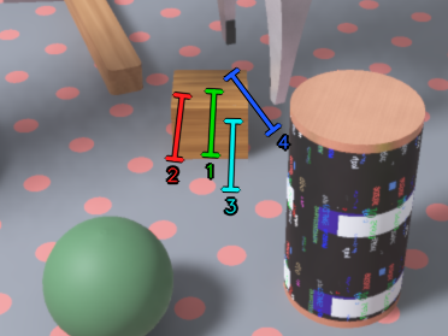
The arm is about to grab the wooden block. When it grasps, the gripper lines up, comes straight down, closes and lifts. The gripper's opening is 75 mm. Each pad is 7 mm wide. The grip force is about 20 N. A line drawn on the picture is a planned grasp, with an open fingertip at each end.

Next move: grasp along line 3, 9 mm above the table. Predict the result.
A finger hits the wooden block on the way in.
